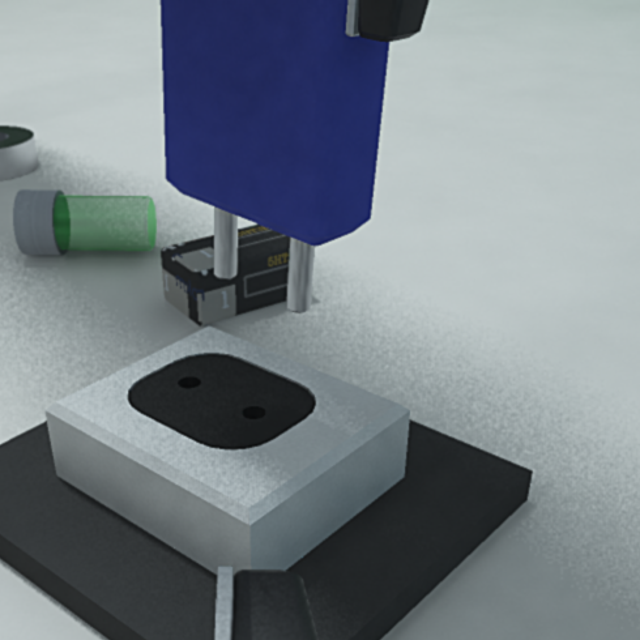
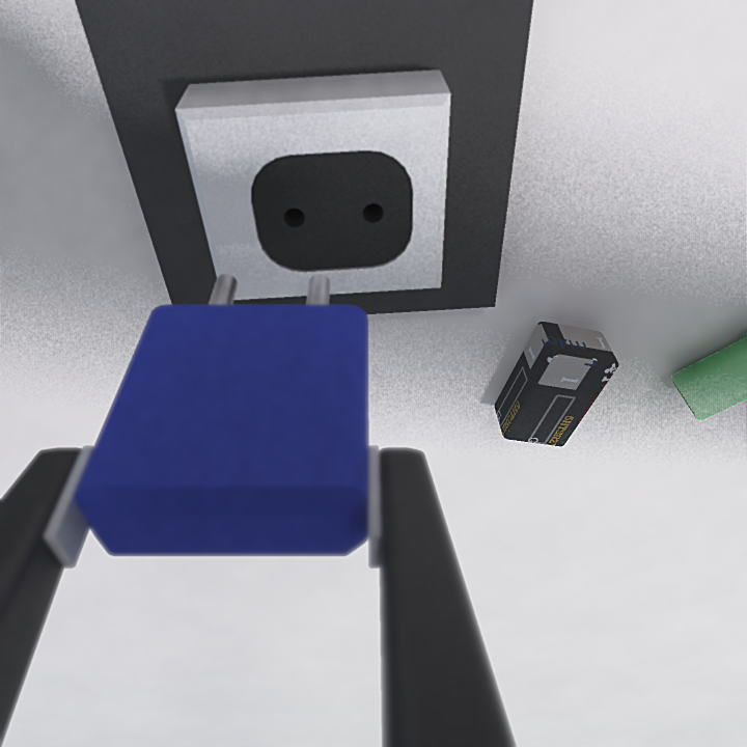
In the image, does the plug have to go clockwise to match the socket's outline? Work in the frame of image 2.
No.
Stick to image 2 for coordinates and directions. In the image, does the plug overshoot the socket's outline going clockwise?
Yes.
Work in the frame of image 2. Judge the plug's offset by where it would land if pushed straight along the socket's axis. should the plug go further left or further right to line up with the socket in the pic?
further right
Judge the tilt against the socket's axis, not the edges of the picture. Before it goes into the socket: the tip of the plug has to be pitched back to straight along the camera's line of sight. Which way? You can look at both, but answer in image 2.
Away from the lens
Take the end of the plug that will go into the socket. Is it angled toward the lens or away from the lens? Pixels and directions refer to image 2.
Toward the lens
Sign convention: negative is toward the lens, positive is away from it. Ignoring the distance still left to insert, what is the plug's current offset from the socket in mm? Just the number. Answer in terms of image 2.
2
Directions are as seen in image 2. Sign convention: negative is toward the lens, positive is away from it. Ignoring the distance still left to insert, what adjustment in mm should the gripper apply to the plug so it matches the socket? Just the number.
-2
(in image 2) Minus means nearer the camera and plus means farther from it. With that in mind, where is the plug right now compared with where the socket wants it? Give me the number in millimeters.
+2 mm
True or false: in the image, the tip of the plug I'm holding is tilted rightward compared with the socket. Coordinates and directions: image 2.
True
